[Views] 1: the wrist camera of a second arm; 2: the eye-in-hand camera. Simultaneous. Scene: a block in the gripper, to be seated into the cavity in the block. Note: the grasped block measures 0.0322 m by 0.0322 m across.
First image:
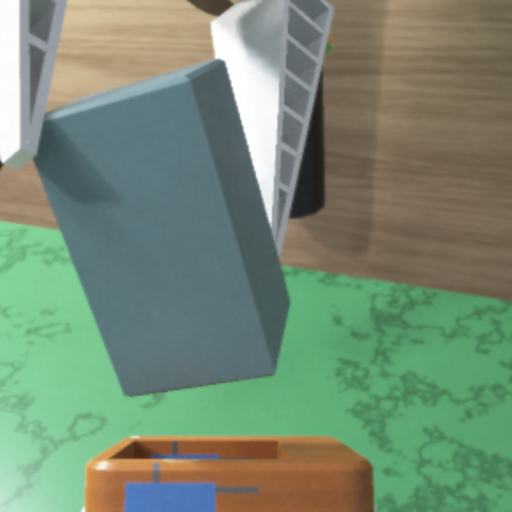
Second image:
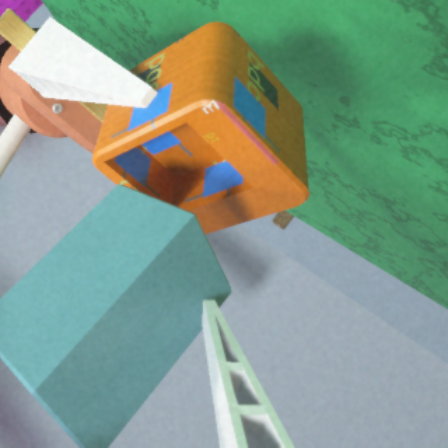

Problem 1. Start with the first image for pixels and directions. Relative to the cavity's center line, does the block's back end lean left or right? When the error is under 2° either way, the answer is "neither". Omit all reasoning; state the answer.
left
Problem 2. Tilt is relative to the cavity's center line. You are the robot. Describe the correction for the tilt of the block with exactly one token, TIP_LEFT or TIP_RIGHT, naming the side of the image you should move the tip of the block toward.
TIP_LEFT
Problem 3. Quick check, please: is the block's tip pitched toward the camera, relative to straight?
No
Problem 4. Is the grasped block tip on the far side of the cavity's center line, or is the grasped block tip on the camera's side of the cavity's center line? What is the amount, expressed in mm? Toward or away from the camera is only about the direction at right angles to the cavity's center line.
0.1 mm to the far side
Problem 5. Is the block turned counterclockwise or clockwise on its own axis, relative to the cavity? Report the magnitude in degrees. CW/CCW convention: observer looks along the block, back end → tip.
14° clockwise
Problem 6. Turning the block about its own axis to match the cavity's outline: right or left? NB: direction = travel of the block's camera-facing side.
right
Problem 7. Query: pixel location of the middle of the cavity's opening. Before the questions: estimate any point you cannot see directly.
(202, 448)
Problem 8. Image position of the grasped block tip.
(214, 349)
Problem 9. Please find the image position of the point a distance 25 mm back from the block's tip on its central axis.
(181, 246)
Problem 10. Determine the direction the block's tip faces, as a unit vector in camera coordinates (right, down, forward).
[0.27, 0.90, 0.34]
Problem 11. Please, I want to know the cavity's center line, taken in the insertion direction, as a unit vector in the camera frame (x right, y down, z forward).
[0.00, 0.99, -0.15]
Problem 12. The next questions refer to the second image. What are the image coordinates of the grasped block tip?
(175, 233)
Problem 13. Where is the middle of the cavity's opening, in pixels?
(177, 174)
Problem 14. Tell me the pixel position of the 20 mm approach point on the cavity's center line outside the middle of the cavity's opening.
(170, 226)
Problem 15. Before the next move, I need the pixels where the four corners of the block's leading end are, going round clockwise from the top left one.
(123, 184), (195, 213), (230, 286), (159, 249)
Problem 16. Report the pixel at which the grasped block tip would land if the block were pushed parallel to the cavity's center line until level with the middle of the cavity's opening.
(182, 178)
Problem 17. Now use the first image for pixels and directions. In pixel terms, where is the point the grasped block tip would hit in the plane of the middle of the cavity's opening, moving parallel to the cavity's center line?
(214, 448)
